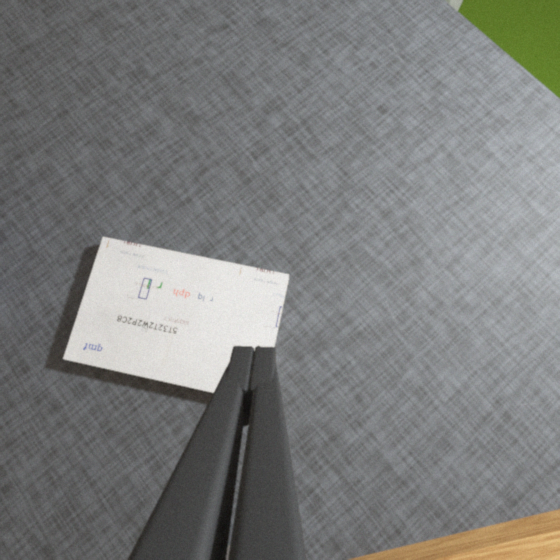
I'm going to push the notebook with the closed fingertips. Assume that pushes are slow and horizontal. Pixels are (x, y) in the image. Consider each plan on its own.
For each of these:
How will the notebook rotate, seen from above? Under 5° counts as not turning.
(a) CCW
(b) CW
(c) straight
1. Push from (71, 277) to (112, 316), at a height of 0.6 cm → a
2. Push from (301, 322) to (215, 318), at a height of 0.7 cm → c
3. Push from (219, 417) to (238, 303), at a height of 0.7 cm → a
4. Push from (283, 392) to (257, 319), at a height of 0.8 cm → a
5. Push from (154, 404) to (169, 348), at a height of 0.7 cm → c
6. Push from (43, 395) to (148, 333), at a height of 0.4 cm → b
